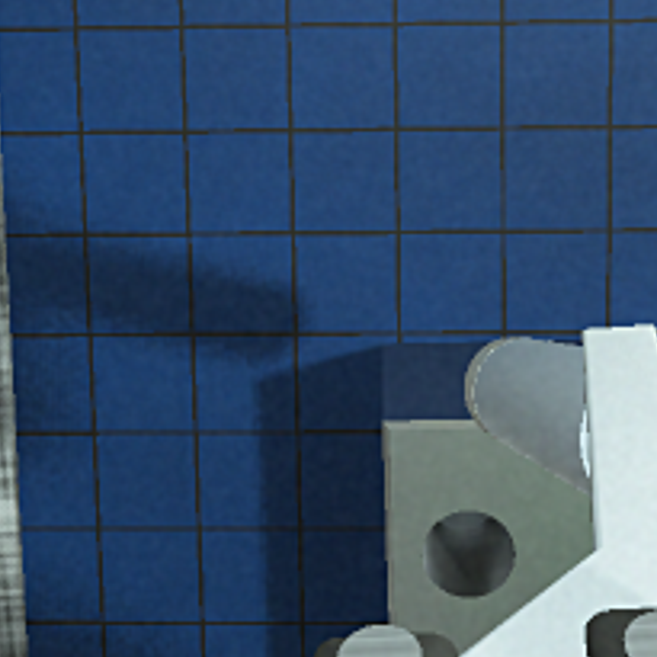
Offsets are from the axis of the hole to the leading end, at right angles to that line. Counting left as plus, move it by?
10.8 mm
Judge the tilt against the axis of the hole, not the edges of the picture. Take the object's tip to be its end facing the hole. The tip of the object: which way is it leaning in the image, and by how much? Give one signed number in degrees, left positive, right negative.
8°
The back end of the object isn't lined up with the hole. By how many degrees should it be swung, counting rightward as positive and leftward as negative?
-8°
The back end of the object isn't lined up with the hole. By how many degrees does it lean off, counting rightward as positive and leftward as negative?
+8°
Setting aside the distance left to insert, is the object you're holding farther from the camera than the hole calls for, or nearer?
Nearer
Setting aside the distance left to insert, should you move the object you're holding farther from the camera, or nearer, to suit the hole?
Farther
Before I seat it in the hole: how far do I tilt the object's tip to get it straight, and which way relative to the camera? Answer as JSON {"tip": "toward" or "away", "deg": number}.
{"tip": "toward", "deg": 18}
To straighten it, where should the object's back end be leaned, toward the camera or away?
It should be leaned away from the camera.
